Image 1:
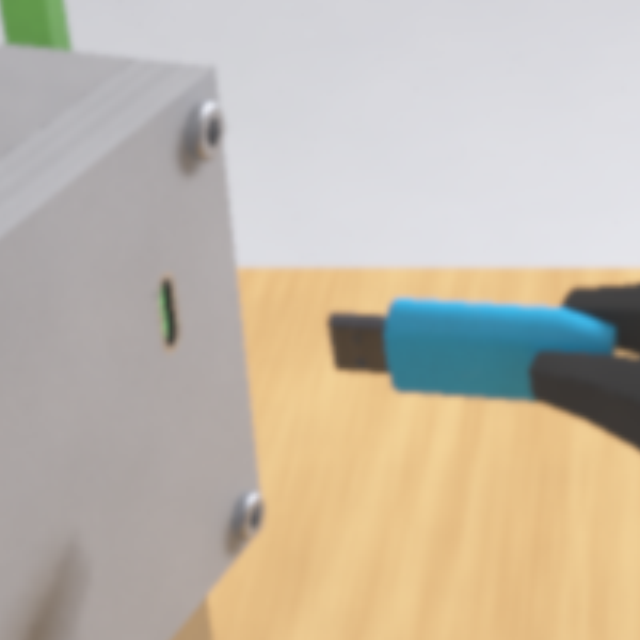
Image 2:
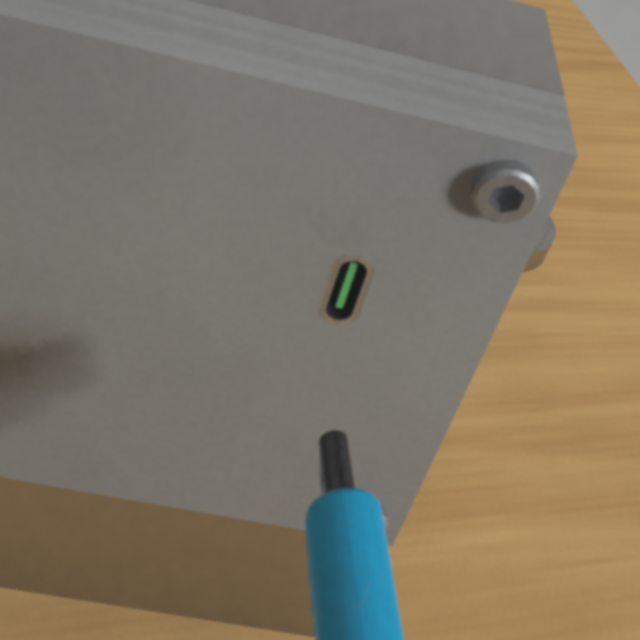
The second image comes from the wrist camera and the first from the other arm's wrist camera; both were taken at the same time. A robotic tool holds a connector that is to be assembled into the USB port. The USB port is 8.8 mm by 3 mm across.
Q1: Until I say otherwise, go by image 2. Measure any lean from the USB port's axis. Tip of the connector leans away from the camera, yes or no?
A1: No
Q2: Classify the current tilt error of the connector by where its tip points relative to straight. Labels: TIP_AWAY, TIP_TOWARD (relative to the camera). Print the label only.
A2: TIP_TOWARD
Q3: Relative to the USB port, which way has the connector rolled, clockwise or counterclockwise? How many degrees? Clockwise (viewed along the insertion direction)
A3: Counterclockwise, 14°
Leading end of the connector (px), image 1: [332, 341]
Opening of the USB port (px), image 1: [168, 313]
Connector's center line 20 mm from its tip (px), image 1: [509, 353]
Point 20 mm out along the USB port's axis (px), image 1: [322, 339]
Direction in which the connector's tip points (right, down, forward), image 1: [-0.95, -0.11, 0.28]
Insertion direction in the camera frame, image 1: [-0.89, -0.21, 0.41]
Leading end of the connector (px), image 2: [333, 457]
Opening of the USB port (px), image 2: [346, 290]
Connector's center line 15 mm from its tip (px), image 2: [355, 621]
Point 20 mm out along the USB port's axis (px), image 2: [334, 445]
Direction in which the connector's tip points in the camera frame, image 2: [-0.17, -0.60, 0.78]
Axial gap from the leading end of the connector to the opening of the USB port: 21.3 mm
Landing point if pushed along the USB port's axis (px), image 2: [345, 290]
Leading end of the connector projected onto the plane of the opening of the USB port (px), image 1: [168, 313]
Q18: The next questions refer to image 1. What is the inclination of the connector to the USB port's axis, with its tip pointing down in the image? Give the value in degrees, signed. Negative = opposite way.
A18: 6
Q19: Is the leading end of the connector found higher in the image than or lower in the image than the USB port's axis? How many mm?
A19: 0.0 mm
